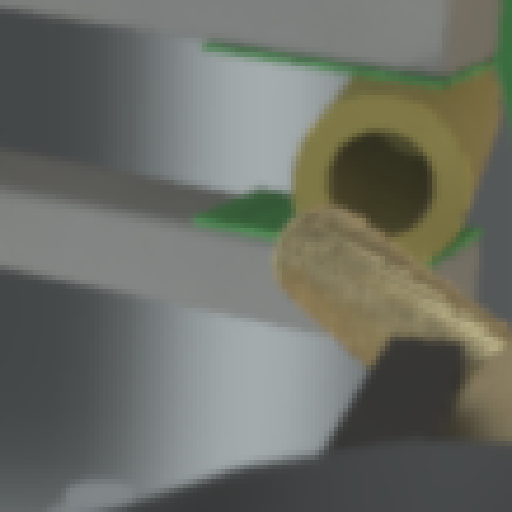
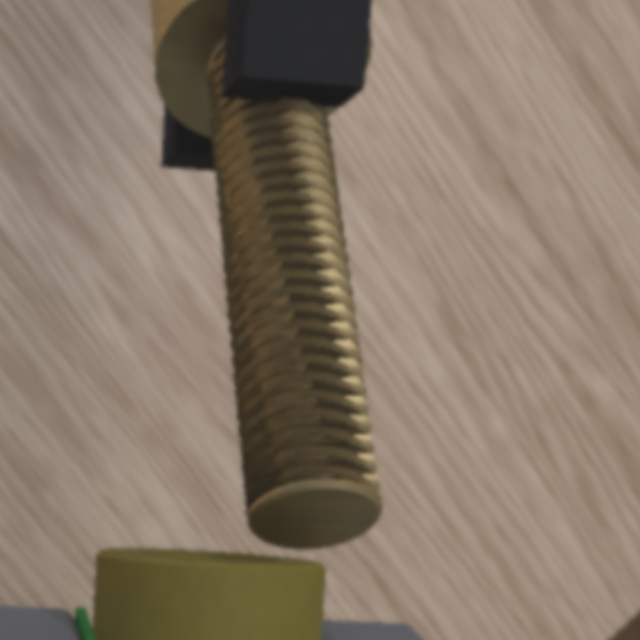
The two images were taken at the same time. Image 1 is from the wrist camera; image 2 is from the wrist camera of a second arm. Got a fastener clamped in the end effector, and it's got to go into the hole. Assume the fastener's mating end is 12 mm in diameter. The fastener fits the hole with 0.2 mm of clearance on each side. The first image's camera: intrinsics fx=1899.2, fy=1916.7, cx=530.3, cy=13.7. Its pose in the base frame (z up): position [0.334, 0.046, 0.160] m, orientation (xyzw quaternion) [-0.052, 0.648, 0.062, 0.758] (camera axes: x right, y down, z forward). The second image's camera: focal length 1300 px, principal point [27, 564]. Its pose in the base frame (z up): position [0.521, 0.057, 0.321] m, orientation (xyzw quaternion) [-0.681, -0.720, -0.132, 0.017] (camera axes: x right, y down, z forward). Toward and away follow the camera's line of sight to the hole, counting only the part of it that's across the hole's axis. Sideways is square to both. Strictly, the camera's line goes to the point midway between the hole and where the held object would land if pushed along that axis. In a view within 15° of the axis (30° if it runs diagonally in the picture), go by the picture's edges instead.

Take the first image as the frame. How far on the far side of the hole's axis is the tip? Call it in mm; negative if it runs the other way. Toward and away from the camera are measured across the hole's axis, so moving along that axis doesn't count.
9.3
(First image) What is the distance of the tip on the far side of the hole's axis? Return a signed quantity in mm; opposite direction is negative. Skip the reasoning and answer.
9.3
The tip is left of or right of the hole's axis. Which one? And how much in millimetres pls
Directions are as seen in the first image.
1.8 mm left
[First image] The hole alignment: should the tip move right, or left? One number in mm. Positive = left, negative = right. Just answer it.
-1.8
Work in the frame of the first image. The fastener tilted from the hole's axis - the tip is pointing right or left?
left
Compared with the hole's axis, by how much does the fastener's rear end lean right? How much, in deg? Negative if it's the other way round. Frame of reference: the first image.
28
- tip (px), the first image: [320, 254]
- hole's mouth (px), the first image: [380, 184]
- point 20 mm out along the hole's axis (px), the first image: [353, 233]
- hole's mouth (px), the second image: [210, 556]
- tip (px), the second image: [314, 520]
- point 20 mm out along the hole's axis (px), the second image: [224, 333]
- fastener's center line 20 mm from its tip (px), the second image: [293, 333]
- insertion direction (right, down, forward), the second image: [-0.05, 1.00, 0.07]
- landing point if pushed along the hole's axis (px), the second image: [311, 564]
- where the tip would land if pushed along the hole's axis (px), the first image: [326, 244]
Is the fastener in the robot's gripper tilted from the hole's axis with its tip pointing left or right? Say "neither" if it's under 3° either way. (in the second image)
right
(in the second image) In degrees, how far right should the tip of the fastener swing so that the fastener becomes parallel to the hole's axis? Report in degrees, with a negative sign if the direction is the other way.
-8
